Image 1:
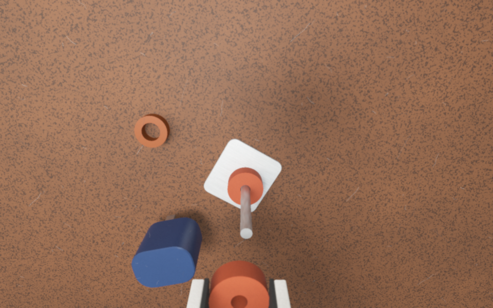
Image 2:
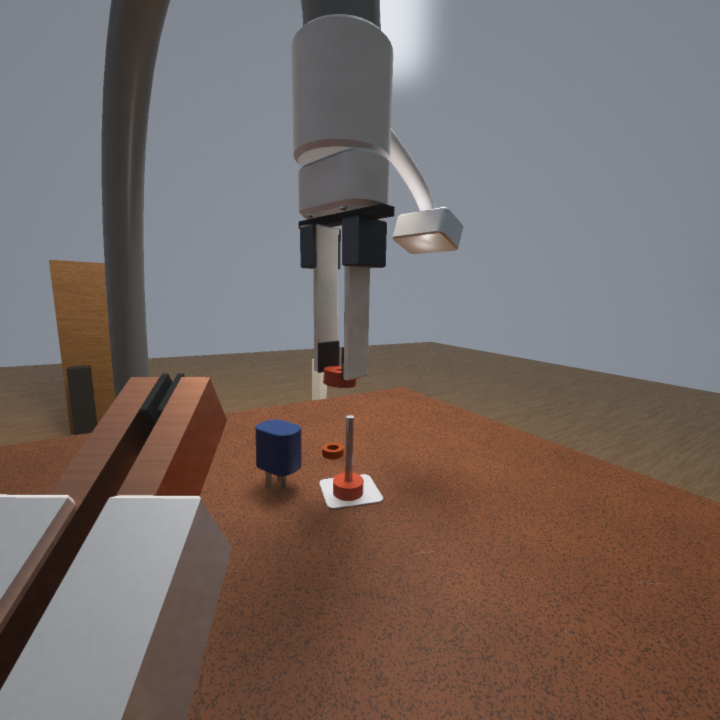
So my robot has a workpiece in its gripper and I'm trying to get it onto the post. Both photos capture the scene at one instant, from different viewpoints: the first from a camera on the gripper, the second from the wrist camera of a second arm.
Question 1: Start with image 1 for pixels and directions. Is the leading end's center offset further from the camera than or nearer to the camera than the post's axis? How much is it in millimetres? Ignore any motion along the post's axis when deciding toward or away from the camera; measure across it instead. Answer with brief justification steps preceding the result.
Image 1: leading end at (238, 284), post at (246, 233)
Image 2: leading end at (339, 383), post at (350, 416)
Let g be the gap along the axis, d the offset away from image 1's camera, and s the offset to the right in image 1
s ≈ -3.8 mm
In image 1 it looks 21.9 mm out along the axis: 0.55 g + 0.84 d + 0.02 s = 21.9
In image 2 it looks 24.2 mm out along the axis: 0.94 g - 0.24 d - 0.24 s = 24.2
Solving: g = 26.9 mm, d = 8.5 mm
Answer: further, 8.5 mm

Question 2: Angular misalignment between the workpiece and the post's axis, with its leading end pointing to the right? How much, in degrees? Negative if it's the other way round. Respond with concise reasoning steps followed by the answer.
Leading end at (238, 284)
10 mm back along its center line: (239, 300)
If it were straight, that would be at (238, 301)
The difference has a component of 0.8 px to the right
At about 2.42 px/mm, that's 0.8 / 2.42 = 0.3 mm
Its back end leans asin(0.3 / 10) = 2° that way, so its leading end points to the left
Answer: -2
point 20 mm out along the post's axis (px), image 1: (246, 258)
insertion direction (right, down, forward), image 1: [-0.01, -0.32, 0.95]
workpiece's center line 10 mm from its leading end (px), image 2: (340, 370)
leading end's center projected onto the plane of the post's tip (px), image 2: (338, 418)
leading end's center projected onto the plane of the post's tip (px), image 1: (239, 247)

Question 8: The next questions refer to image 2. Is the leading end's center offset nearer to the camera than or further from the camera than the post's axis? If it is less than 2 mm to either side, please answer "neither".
nearer

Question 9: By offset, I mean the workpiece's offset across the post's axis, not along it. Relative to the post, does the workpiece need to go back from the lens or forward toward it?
Back from the lens, 3.3 mm.

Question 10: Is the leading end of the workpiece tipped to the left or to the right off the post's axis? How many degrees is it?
left, 4°

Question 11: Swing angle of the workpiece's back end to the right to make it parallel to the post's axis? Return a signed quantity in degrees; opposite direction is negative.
-4
